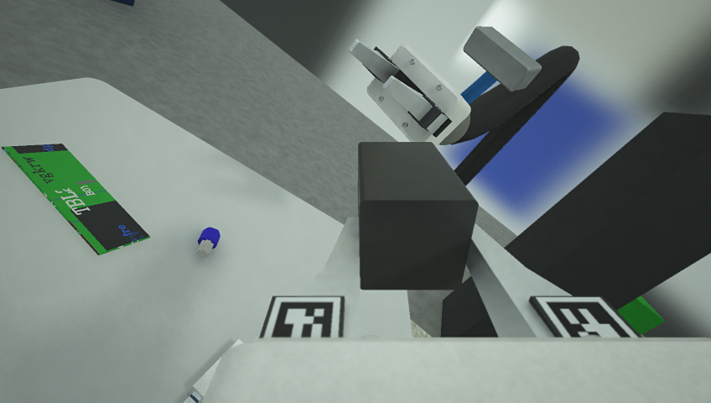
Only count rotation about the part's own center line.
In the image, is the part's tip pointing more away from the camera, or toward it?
Away
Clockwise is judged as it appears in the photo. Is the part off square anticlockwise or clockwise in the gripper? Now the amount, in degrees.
0.0°
